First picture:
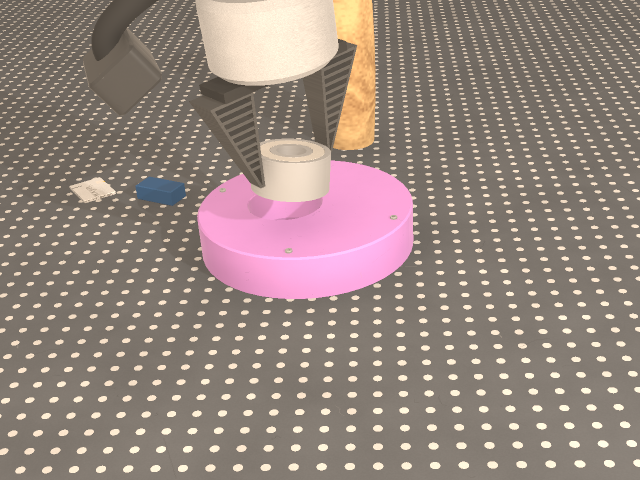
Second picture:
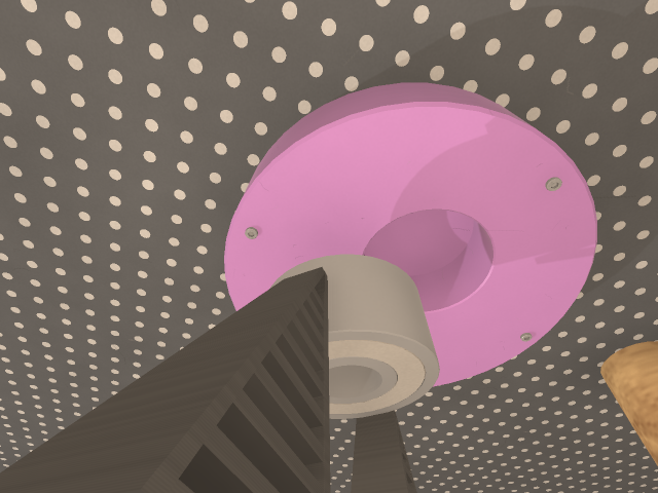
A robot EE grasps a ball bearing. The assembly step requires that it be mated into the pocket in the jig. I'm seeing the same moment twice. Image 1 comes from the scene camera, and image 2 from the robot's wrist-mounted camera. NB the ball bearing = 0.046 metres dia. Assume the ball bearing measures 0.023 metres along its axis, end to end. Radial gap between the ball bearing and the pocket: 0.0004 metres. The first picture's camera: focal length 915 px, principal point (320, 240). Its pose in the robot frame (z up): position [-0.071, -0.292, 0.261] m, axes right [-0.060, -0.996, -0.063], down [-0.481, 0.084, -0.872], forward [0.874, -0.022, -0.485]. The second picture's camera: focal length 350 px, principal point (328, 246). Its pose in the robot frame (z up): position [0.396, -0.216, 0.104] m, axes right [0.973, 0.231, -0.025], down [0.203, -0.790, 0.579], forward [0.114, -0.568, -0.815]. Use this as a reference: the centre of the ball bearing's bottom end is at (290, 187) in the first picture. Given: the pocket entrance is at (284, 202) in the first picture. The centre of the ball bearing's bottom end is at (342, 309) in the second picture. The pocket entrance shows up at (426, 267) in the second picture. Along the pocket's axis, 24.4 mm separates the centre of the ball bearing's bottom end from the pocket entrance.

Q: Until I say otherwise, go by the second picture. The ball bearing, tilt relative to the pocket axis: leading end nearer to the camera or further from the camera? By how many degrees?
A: nearer, 8°
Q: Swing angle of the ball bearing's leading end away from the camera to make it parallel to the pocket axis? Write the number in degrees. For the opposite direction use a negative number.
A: +8
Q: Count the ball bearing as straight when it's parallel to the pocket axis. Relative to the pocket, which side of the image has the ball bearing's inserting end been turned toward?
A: Left
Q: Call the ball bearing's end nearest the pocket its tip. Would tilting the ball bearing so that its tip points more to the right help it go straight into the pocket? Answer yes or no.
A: yes
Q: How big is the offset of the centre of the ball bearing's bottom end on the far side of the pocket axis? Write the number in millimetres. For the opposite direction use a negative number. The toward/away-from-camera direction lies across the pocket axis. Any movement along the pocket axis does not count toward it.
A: -9
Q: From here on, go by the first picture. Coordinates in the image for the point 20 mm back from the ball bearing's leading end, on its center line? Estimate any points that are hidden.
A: (291, 155)
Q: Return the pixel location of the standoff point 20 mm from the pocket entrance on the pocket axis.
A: (282, 173)
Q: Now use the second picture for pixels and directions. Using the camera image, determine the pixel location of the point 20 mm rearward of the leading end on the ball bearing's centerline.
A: (347, 371)
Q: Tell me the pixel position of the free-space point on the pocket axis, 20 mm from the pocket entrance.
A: (439, 307)
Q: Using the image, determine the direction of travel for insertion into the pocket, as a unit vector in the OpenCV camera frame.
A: [0.03, -0.58, 0.82]
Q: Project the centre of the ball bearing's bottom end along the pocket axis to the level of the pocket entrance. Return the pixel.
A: (341, 259)
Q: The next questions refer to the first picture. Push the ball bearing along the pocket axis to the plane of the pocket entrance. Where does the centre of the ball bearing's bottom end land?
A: (293, 224)
